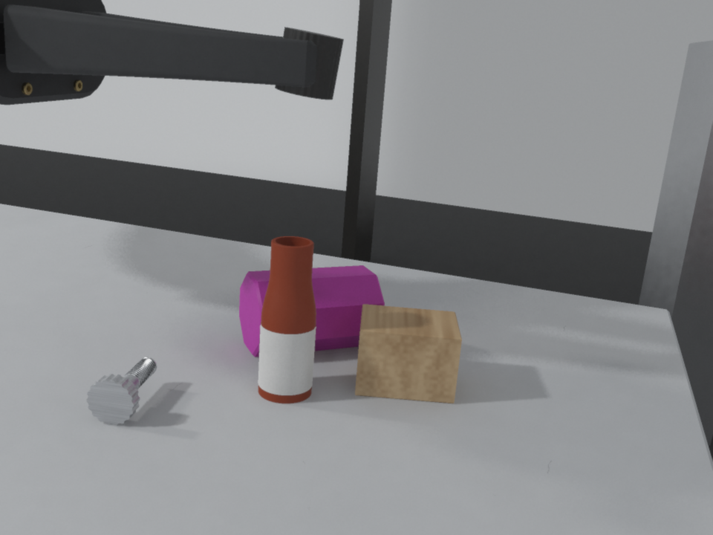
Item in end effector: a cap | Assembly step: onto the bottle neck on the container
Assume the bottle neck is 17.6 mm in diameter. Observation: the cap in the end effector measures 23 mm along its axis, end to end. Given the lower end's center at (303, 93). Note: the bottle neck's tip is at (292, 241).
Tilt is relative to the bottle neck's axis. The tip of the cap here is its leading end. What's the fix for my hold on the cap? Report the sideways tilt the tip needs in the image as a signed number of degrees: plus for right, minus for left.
7°
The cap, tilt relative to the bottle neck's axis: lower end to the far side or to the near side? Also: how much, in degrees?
1° to the far side
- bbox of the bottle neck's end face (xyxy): [271, 236, 313, 247]
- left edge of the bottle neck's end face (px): (271, 240)
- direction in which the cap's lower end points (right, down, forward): [-0.20, 0.93, 0.30]
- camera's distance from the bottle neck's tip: 31.4 cm
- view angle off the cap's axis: 84°
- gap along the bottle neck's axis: 59.9 mm
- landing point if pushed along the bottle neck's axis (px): (296, 241)
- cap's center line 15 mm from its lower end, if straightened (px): (306, 53)
